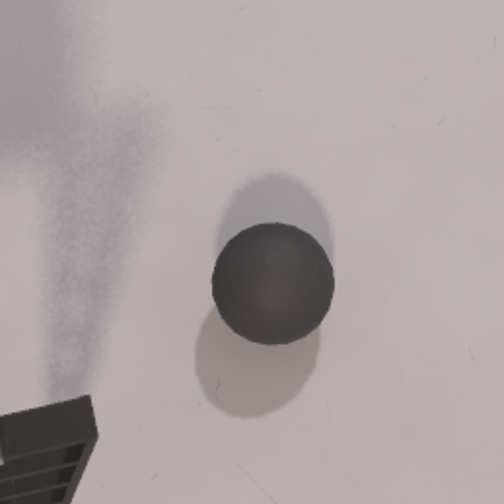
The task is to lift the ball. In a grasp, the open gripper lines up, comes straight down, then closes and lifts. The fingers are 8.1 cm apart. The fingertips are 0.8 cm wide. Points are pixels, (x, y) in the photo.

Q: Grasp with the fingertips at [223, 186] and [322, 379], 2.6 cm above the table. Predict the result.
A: It's held firmly, and lifts cleanly.
